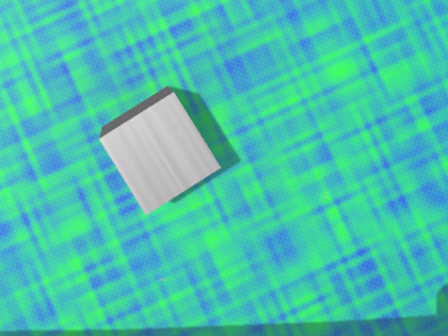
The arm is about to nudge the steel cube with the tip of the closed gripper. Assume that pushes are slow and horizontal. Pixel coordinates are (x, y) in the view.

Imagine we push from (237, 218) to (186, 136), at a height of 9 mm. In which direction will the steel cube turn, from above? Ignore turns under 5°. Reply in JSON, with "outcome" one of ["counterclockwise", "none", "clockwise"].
{"outcome": "counterclockwise"}
